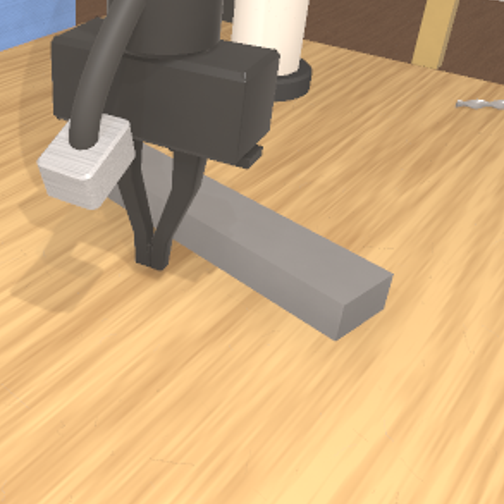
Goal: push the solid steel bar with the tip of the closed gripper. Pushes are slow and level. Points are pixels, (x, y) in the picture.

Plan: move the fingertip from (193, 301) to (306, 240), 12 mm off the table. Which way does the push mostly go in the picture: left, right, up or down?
right

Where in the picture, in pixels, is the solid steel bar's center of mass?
(219, 223)

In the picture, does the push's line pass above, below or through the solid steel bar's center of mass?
Below it

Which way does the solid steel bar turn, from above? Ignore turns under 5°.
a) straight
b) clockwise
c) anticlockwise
c
